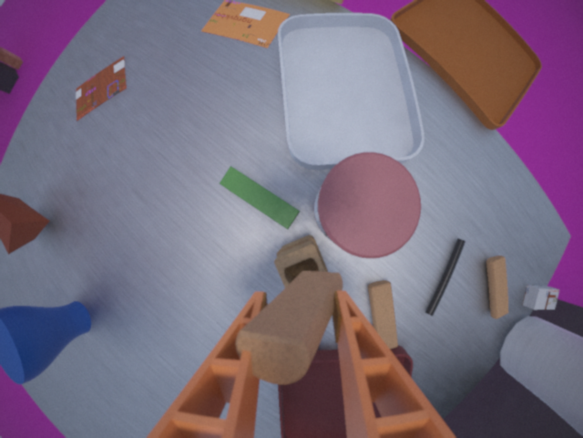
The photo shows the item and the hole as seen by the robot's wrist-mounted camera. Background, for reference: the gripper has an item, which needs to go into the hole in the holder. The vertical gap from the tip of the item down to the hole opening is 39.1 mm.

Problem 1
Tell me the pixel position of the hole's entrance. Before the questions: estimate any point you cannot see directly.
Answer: (301, 272)

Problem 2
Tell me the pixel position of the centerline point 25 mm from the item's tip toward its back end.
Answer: (307, 302)

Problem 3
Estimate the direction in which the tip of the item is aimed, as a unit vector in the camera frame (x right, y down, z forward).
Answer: [0.31, -0.09, 0.95]

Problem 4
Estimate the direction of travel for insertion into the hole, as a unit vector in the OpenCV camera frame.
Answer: [0.05, 0.00, 1.00]

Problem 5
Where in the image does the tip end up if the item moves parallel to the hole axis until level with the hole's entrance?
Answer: (317, 268)

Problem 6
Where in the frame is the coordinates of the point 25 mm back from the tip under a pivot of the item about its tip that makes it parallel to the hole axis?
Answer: (325, 298)

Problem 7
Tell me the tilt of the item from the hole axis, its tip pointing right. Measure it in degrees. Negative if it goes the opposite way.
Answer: 15

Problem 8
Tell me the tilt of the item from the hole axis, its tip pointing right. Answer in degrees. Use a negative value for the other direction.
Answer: 15

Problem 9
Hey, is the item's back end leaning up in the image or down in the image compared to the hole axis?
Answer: Down

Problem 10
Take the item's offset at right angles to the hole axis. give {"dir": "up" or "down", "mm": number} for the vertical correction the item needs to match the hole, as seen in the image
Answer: {"dir": "down", "mm": 2.2}

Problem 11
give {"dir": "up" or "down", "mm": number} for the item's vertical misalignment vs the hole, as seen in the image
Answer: {"dir": "up", "mm": 2.2}

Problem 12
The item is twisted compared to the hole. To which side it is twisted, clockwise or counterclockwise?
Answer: Clockwise
